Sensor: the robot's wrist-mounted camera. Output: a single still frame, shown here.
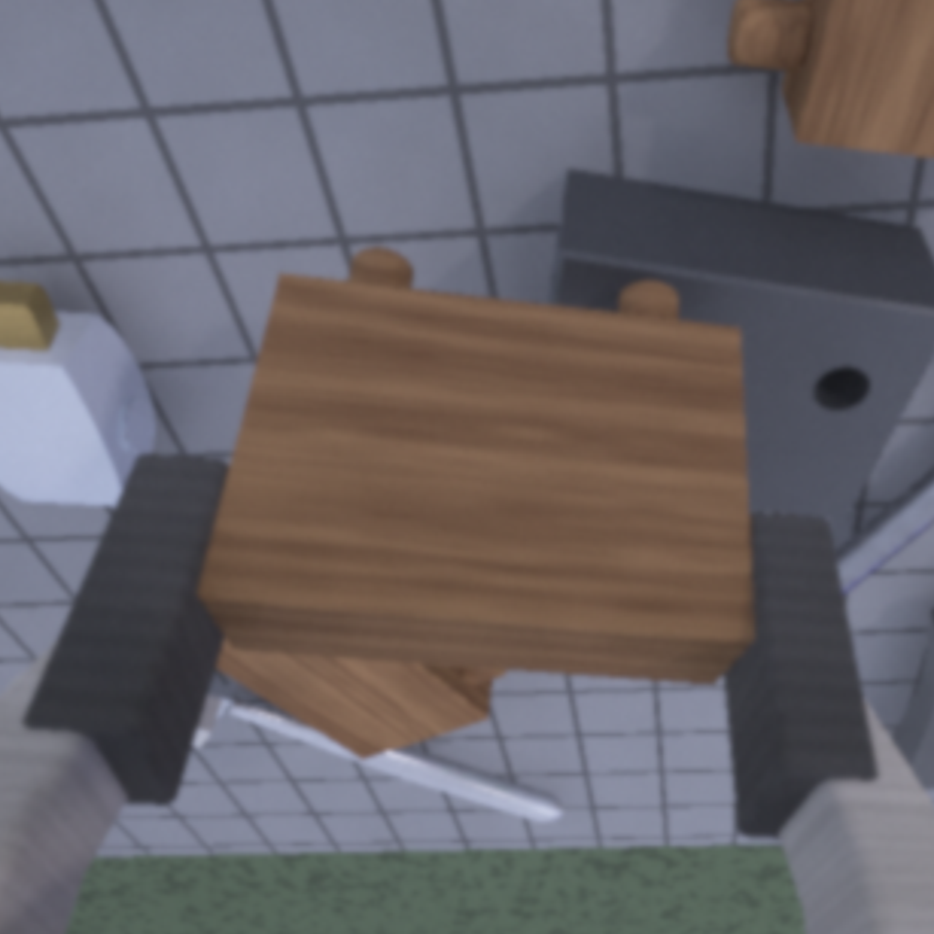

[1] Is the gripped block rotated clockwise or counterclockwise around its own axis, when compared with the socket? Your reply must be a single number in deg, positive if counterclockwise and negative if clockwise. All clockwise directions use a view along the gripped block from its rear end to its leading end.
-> 1
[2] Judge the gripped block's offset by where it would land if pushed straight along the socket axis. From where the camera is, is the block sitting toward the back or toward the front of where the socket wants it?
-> front
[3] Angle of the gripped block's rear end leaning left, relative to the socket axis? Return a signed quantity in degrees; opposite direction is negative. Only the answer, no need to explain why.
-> 1
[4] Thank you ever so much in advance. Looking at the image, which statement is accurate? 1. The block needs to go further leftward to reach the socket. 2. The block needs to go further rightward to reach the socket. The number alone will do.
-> 2
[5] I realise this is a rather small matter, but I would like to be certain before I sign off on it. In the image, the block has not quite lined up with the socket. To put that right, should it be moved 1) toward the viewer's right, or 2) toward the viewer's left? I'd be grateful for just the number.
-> 1
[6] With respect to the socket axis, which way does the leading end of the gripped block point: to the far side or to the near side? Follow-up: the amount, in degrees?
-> Near side, 16°
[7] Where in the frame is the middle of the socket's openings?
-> (727, 372)
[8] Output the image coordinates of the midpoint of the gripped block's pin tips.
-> (518, 281)
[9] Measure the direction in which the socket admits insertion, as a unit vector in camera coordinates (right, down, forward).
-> [0.01, -0.72, 0.70]
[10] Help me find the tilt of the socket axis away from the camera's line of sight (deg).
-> 39°
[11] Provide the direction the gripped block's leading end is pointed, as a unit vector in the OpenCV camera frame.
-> [0.03, -0.88, 0.47]
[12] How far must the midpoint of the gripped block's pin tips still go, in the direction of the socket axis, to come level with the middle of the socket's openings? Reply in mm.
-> 3 mm
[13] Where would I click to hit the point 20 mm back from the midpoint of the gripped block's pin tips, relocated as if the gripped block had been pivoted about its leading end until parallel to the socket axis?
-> (504, 380)
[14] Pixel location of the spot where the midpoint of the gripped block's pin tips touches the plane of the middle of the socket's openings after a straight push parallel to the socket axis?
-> (520, 269)
